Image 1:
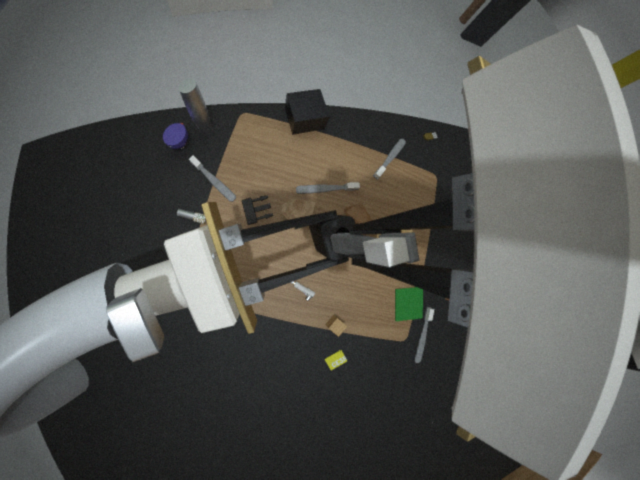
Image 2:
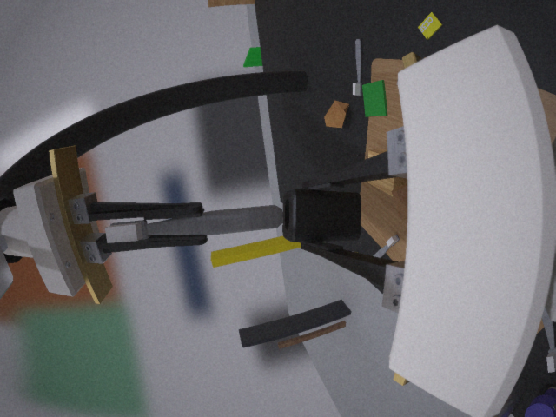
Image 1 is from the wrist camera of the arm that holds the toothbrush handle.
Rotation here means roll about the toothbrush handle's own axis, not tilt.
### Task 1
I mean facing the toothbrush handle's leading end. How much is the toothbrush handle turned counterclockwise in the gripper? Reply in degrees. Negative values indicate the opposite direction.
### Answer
-14.0
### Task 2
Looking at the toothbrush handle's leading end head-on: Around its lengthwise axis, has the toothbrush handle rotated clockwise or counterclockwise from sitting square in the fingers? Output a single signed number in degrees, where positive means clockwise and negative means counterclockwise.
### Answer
+14.0
